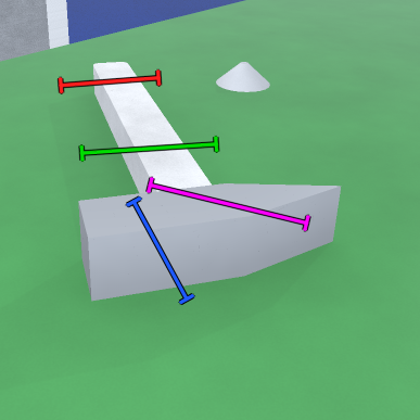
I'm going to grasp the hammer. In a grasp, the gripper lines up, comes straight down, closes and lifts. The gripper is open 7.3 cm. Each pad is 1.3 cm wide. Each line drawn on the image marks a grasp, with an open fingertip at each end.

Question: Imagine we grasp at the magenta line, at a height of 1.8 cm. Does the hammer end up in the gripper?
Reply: No.
